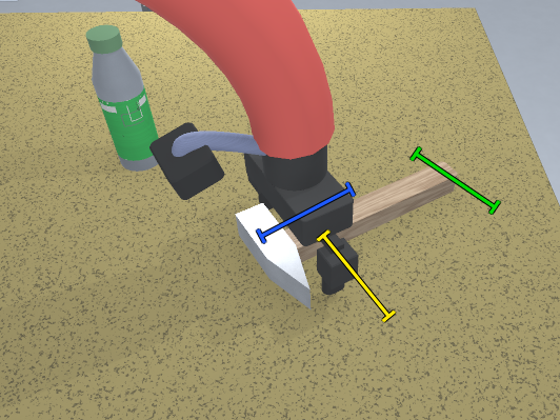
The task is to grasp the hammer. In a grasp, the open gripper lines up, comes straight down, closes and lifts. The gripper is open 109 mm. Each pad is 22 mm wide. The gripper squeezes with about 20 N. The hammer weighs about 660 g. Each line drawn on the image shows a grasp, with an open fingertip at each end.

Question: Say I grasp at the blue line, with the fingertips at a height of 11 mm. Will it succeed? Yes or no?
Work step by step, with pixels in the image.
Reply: Open fingertips: [261, 236] and [350, 189]
Way in: a finger hits the hammer at [248, 220].
Answer: No
